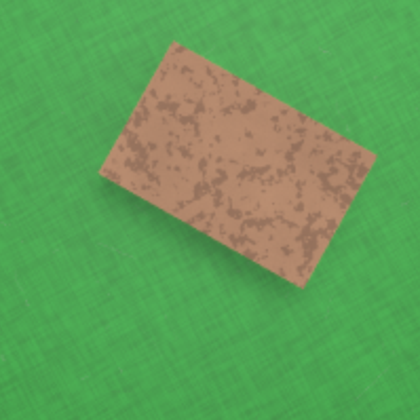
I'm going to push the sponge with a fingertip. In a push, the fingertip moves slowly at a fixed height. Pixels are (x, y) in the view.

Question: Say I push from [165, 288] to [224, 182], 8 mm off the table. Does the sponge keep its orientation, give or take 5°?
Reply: Yes.
